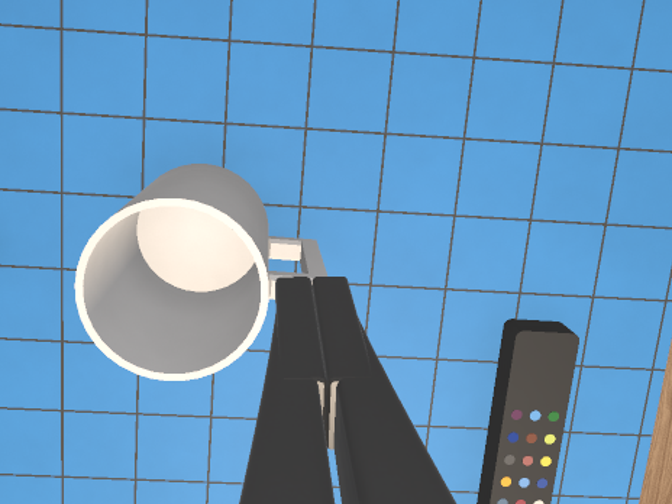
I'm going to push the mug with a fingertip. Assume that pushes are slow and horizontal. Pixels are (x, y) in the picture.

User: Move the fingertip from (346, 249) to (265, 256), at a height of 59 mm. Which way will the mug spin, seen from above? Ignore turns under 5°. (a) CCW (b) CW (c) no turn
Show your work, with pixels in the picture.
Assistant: In the picture, it goes mostly left.
The center of mass is at (202, 252). Projected to the push's height, it's at (197, 264).
The push's line passes through the center of mass.
Pushing left, through the center of mass, slides it with almost no turn.
Answer: c
